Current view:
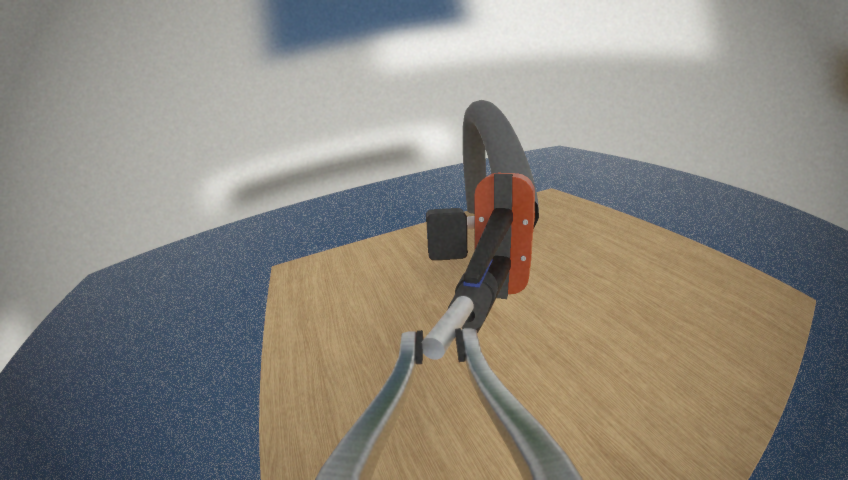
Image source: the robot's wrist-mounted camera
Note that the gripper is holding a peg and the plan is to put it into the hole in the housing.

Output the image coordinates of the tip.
[463, 305]

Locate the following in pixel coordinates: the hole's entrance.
[465, 314]

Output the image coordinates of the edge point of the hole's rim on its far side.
[462, 321]

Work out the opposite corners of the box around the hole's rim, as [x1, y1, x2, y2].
[456, 306, 475, 322]

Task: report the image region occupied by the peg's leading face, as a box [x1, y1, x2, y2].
[454, 296, 473, 314]

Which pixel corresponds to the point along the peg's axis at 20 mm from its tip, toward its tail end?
[451, 322]

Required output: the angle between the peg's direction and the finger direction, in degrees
22.1°

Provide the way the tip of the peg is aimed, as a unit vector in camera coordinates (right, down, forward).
[0.39, -0.22, 0.89]

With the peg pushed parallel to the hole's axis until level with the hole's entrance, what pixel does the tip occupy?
[468, 296]

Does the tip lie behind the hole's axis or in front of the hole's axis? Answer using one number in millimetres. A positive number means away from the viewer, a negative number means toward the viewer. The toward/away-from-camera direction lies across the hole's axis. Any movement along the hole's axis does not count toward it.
-12.1

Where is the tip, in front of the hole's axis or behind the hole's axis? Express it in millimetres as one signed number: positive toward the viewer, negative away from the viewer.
12.1

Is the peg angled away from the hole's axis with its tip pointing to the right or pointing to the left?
Right

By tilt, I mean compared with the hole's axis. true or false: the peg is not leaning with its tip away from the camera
false

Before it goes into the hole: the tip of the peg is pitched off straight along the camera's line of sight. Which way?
Away from the lens
